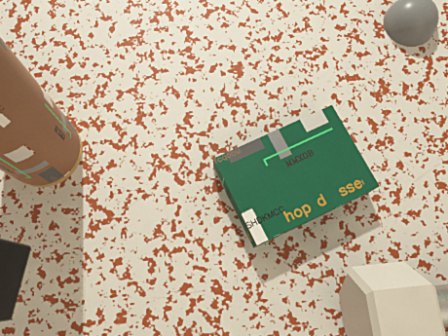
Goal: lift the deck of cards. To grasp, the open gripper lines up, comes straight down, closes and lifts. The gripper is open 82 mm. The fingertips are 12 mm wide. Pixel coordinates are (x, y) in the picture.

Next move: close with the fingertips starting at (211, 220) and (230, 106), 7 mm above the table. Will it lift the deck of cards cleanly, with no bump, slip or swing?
No.
